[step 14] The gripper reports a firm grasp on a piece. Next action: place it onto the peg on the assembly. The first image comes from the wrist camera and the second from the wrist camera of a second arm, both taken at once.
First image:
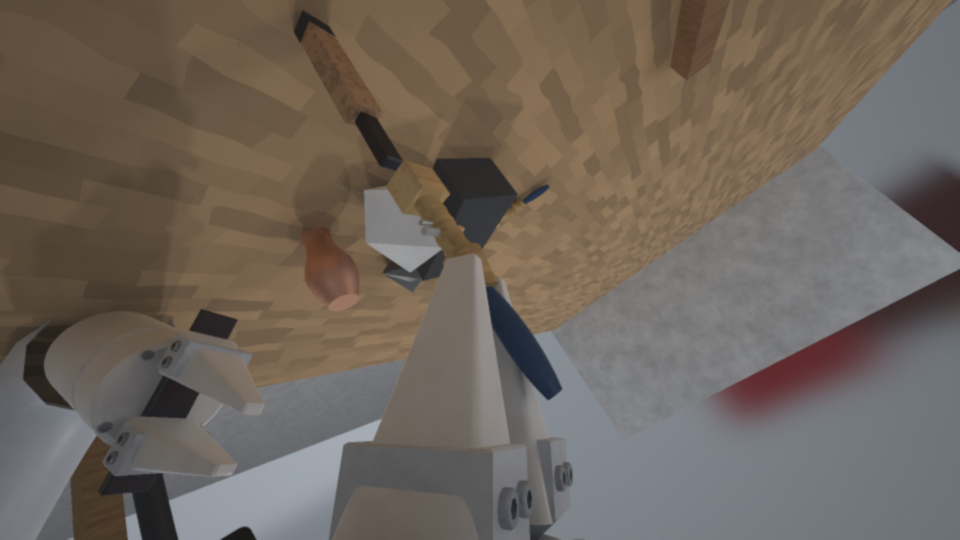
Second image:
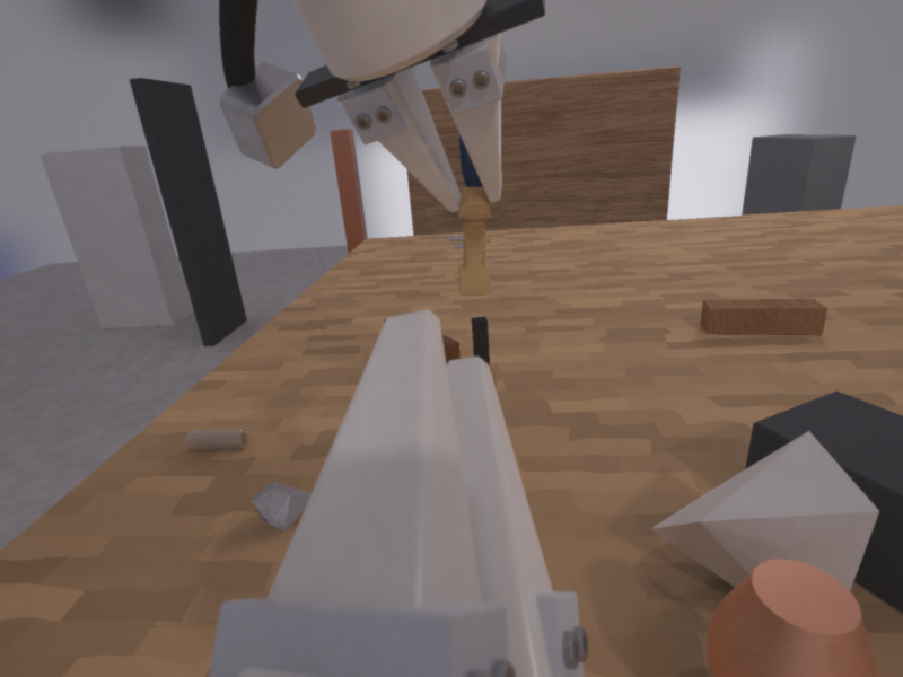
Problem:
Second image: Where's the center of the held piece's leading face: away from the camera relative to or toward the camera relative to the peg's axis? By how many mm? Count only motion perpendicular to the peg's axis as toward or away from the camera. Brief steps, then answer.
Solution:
The second image: leading end at [474, 292], peg at [479, 318]
The first image: leading end at [409, 177], peg at [392, 164]
Let g be the gap along the axis, d the offset away from the second image's camera, and s the offset to the right in the second image
s ≈ -1.8 mm
In the second image it looks 12.1 mm out along the axis: 0.94 g + 0.34 d = 12.1
In the first image it looks 2.7 mm across the axis (right is positive): 0.88 d + 0.47 s = 2.7
Solving: g = 11.4 mm, d = 4.0 mm
Answer: Away, 4.0 mm

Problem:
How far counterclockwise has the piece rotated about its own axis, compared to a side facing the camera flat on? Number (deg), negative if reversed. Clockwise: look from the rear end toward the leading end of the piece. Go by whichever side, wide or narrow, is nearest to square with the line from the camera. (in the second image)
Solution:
6

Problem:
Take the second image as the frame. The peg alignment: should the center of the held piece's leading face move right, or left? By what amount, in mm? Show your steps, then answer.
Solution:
Leading end at [474, 292], peg at [479, 318]
Gap along the axis ≈ 11.4 mm
Pushed straight on, it lands at [475, 315]
Its miss has a component of 3.8 px left
Scale that way ≈ 2.17 px/mm
Offset = 3.8 / 2.17 = 1.8 mm
Answer: Right, 1.8 mm

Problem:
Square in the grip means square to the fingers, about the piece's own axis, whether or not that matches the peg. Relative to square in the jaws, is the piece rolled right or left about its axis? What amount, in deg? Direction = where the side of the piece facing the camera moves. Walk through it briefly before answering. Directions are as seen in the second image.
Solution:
Across its leading end, its midline runs from [459, 292] to [488, 291]
Square in the fingers, that would run from [459, 291] to [488, 293]
So it's rolled about 20° right
Answer: Right, 20°

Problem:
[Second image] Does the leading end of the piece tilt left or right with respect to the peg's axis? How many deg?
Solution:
Left, 4°
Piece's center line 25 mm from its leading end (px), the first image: [447, 234]
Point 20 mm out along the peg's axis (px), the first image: [416, 205]
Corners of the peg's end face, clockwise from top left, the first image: [388, 158], [401, 162], [396, 170], [383, 166]
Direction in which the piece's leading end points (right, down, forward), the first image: [-0.53, -0.79, 0.31]
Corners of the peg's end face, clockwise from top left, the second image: [472, 317], [484, 316], [485, 319], [473, 320]
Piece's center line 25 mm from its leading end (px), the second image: [474, 237]
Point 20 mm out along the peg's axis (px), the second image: [477, 275]
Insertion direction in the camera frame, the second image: [0.08, 0.92, 0.38]
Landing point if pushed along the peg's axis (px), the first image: [395, 154]
